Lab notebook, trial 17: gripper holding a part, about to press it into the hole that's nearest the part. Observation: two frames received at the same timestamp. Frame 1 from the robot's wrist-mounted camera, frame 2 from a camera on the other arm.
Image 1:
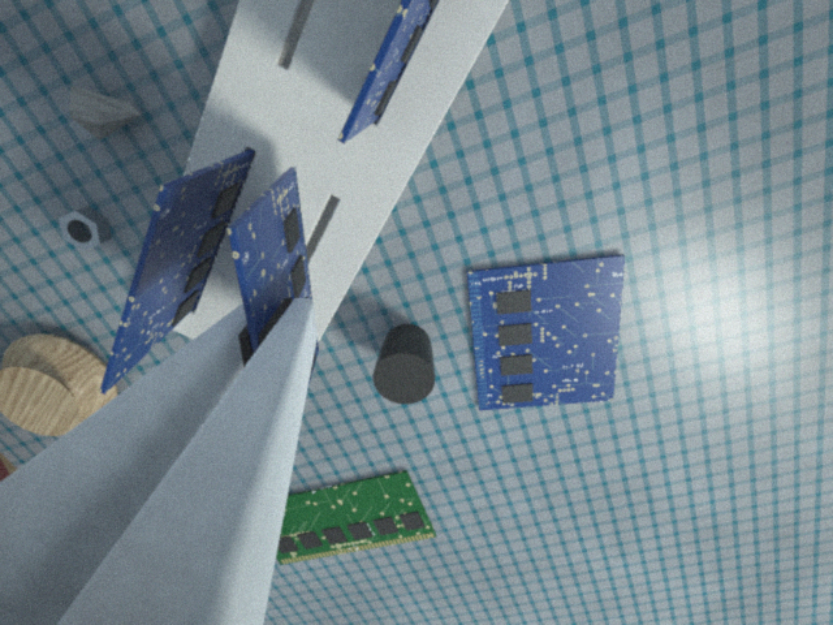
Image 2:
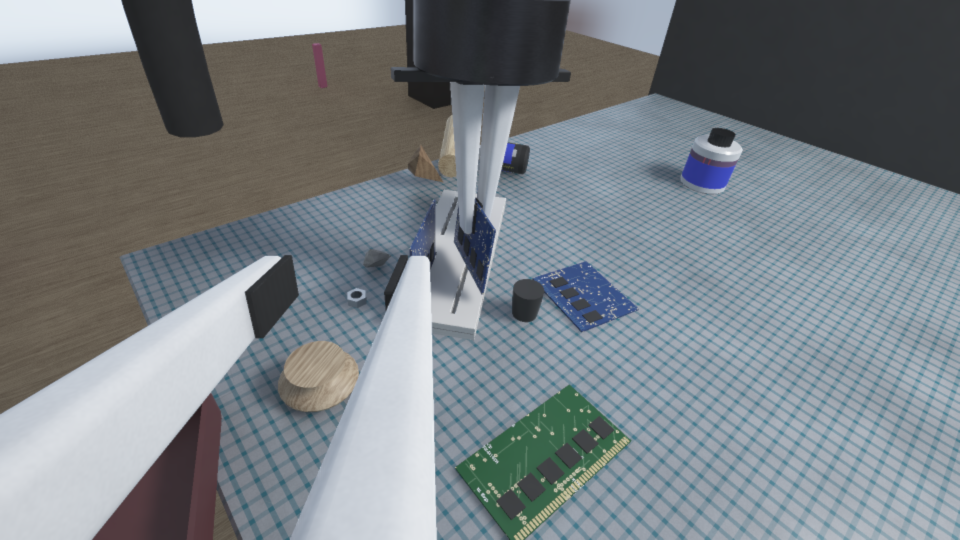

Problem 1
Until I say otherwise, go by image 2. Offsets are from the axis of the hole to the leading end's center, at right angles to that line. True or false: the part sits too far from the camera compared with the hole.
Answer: True

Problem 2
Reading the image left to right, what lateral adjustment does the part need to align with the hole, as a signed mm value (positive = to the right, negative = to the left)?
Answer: -3.8 mm

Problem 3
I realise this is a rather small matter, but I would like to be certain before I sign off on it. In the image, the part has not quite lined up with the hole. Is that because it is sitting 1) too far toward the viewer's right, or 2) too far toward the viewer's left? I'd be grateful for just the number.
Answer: 1

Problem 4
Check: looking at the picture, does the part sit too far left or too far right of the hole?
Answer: Too far right

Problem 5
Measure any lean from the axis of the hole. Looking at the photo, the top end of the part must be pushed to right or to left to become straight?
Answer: left

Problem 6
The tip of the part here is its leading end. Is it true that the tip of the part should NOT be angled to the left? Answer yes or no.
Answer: yes

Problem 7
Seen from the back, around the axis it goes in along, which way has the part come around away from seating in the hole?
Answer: Counterclockwise
